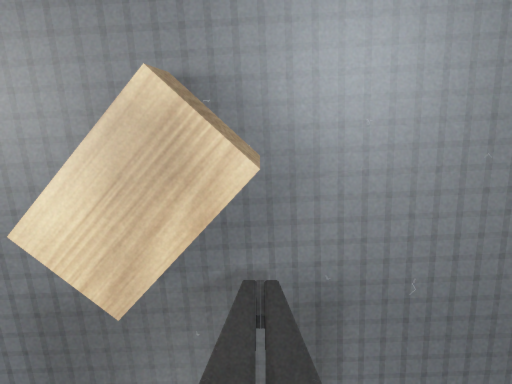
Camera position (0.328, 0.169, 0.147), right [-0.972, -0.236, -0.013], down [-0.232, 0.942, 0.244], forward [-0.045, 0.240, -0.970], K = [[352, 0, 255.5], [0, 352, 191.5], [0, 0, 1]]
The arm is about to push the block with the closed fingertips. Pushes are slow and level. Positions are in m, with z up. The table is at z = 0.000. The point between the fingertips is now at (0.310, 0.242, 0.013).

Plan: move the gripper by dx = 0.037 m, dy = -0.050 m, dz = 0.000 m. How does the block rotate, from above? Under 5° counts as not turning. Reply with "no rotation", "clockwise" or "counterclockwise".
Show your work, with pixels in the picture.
The push goes from (260, 286) to (197, 151).
In the picture, it goes mostly up.
The center of mass is at (144, 192).
The push's line passes right of the center of mass.
Pushing up, right of the center of mass, turns it counterclockwise.
Answer: counterclockwise

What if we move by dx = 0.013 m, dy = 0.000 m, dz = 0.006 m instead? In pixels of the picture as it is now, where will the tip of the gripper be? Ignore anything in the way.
(229, 286)

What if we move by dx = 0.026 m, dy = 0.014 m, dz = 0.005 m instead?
(191, 307)

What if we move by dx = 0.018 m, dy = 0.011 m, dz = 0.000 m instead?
(213, 300)
